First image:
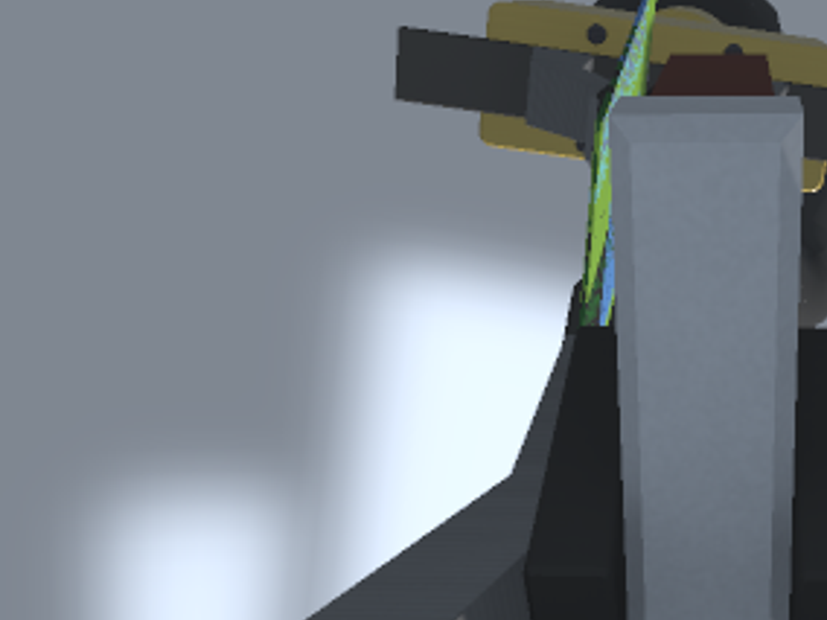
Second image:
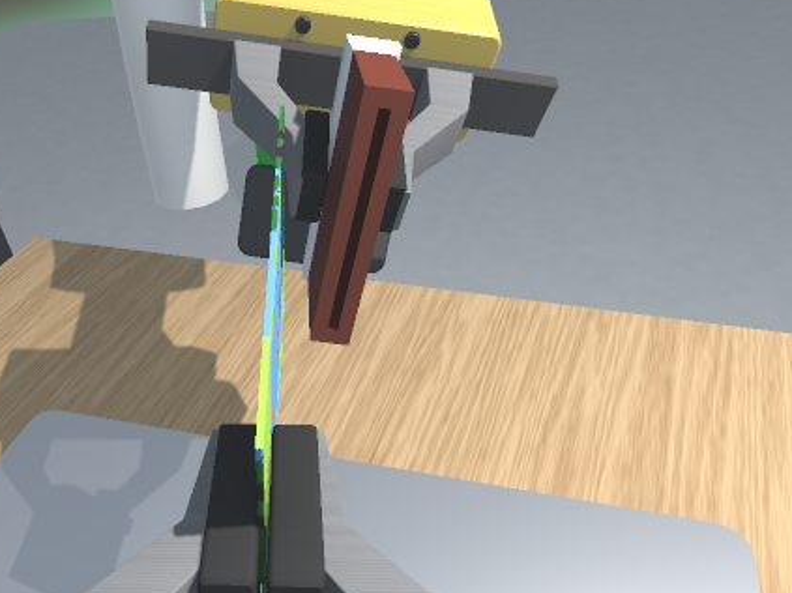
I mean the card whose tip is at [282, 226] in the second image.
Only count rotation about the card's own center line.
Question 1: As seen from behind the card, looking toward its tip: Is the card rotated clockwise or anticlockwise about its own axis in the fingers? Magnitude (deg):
0°
